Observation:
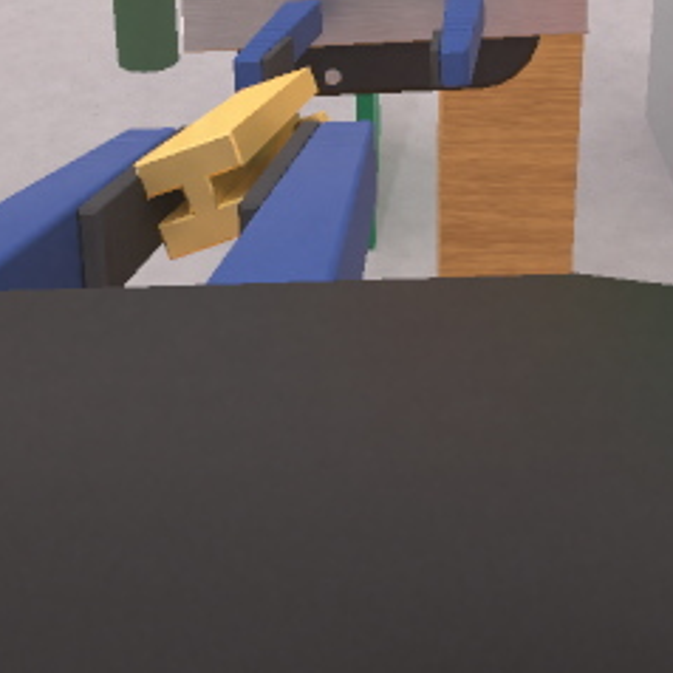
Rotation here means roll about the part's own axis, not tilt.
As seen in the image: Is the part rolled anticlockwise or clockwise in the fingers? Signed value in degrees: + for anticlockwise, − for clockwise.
17
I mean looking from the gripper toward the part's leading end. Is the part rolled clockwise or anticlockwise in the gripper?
Anticlockwise
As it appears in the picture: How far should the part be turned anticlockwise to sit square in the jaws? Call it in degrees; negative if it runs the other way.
-17
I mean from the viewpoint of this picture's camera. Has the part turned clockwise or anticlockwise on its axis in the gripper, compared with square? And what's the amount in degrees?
Anticlockwise, 17°
